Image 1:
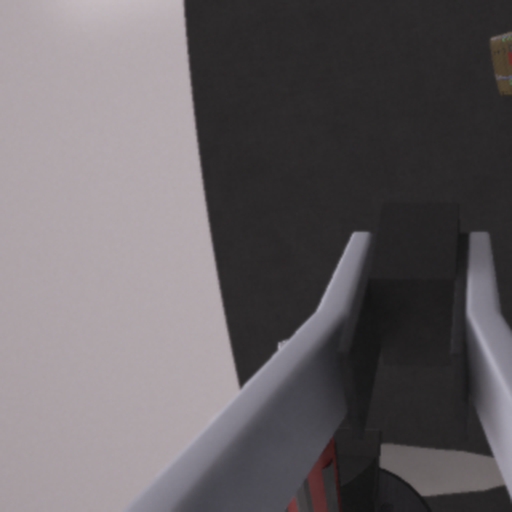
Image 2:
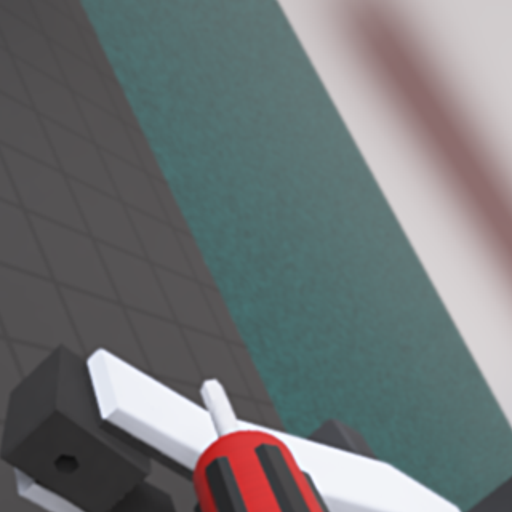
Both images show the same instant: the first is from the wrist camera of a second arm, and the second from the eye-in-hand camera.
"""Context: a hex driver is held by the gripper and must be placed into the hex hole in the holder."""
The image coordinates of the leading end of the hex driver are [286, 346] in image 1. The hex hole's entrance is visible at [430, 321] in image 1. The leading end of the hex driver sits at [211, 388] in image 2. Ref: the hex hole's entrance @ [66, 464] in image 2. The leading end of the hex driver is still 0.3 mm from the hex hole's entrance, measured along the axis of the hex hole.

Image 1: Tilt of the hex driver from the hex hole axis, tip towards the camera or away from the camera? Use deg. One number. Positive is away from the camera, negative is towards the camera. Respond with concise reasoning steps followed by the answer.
Tip at [286, 346]
50 mm back along its center line: [303, 455]
If it were straight, that would be at [324, 463]
The difference has a component of 10.0 px away from the camera
At about 2.94 px/mm, that's 10.0 / 2.94 = 3.4 mm
Its rear end leans asin(3.4 / 50) = 4° that way, so its tip points towards the camera
Final answer: -4

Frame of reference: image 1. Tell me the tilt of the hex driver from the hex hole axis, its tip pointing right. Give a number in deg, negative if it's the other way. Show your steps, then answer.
Tip at [286, 346]
50 mm back along its center line: [303, 455]
If it were straight, that would be at [324, 463]
The difference has a component of 18.8 px left
At about 3.62 px/mm, that's 18.8 / 3.62 = 5.2 mm
Its rear end leans asin(5.2 / 50) = 6° that way, so its tip points right
Final answer: 6

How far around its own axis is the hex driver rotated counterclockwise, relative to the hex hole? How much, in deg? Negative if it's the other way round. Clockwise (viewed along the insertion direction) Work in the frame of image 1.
22
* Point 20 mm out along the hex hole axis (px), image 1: [436, 375]
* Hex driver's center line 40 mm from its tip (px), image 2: [248, 481]
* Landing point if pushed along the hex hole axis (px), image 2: [211, 388]
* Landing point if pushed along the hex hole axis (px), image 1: [286, 345]
